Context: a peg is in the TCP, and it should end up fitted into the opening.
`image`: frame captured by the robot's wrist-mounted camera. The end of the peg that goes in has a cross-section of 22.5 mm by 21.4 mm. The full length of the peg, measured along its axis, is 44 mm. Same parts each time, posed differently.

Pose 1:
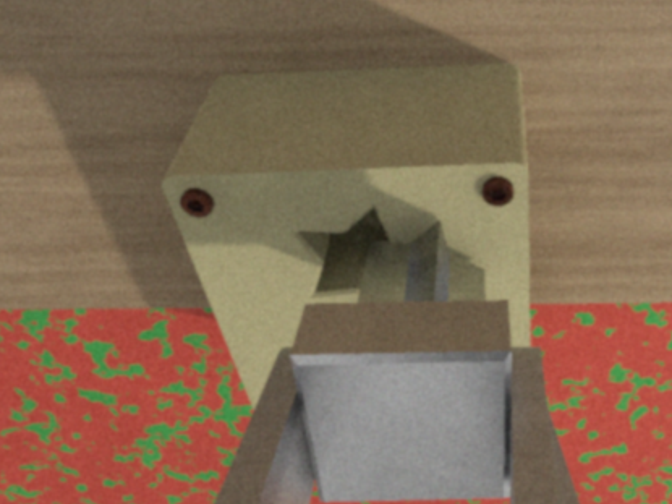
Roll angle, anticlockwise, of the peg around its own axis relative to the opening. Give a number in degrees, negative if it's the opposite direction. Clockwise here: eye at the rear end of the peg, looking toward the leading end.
-2
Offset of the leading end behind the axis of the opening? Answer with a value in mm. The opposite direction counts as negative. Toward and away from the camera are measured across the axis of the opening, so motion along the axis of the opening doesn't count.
-2.4
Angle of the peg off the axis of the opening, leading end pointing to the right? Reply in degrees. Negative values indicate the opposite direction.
1
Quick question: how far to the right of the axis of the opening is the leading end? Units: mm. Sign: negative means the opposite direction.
11.9
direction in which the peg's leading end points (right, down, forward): [-0.03, -0.57, 0.82]

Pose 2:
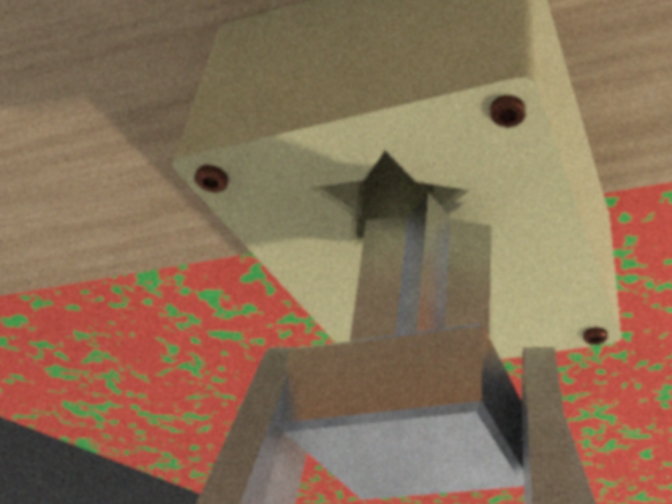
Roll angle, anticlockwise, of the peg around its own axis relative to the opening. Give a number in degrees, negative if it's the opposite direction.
-3
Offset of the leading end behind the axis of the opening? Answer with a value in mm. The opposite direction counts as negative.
1.7
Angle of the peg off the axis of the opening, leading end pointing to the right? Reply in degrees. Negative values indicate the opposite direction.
0
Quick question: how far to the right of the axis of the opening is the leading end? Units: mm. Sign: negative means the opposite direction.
7.3
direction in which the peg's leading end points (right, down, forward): [0.01, -0.82, 0.57]

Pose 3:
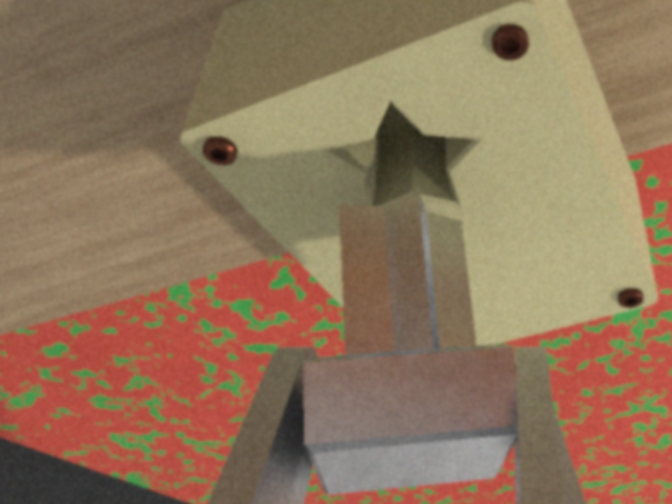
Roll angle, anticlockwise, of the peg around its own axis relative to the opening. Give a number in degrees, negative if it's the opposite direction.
-29
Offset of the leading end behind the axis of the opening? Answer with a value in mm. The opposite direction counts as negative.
6.1
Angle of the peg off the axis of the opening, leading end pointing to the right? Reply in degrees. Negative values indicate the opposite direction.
-8
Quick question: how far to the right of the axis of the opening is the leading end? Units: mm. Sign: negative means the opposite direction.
-0.7
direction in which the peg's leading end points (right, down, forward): [-0.12, -0.89, 0.43]
